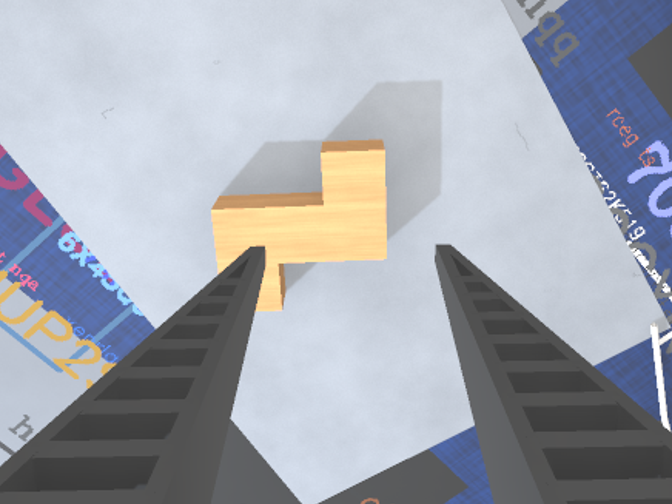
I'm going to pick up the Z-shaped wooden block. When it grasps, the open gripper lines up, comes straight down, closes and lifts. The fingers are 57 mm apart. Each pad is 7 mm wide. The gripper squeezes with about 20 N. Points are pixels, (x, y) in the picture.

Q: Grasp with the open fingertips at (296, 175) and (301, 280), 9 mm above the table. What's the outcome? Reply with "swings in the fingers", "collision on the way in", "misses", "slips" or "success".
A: success
